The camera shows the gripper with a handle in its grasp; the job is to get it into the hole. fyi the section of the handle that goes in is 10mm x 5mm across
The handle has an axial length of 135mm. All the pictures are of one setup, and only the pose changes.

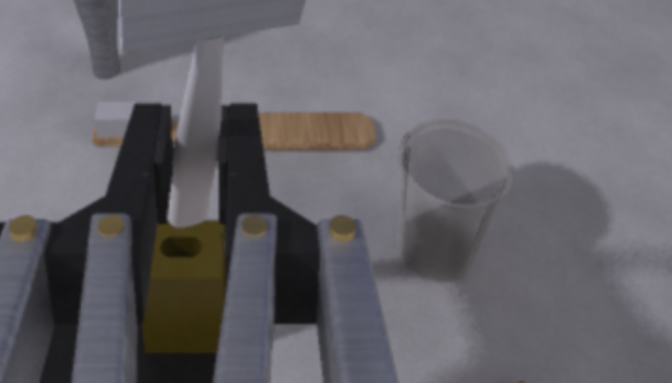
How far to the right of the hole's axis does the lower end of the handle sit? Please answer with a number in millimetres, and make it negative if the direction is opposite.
2.1

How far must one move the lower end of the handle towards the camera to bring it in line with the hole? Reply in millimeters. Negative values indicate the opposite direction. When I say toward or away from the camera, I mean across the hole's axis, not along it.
-0.4

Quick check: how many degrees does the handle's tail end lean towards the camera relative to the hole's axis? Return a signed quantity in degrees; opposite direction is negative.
18
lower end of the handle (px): (187, 220)
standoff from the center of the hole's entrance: 11.9 mm

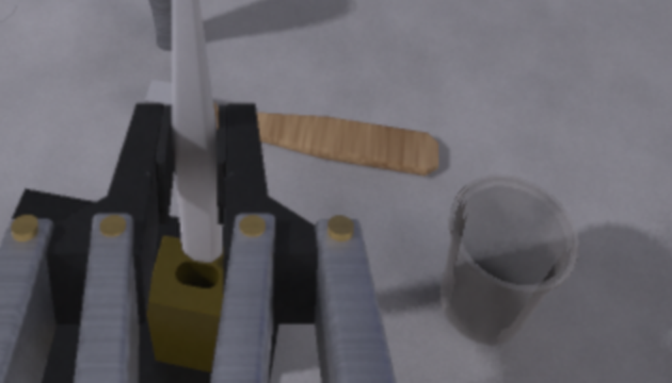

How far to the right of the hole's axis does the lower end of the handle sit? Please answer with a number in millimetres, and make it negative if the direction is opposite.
1.9

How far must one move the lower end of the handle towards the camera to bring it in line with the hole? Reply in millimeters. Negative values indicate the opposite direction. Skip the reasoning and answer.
1.6

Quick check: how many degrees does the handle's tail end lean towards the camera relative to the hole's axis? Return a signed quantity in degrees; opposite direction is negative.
-1
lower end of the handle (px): (203, 255)
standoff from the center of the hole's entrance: 6.5 mm
